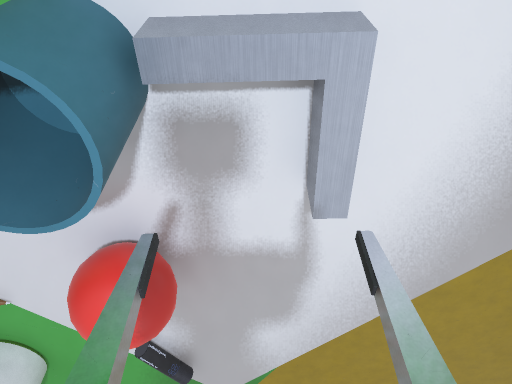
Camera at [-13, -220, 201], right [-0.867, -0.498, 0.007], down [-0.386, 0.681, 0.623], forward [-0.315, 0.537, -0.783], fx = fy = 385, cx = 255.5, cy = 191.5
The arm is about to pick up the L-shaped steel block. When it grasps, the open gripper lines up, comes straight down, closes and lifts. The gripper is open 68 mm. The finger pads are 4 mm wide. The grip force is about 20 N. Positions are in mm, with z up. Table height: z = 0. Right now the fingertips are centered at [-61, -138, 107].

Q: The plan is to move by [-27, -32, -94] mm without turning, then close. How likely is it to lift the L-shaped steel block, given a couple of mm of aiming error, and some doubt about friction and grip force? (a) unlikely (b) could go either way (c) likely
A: c

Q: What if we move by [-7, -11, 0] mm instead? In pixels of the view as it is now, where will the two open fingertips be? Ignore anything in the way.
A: [188, 223] and [391, 221]

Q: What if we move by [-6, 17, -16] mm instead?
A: [164, 241] and [331, 239]

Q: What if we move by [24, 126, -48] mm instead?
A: [59, 296] and [173, 295]

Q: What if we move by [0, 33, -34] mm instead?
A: [146, 228] and [293, 226]
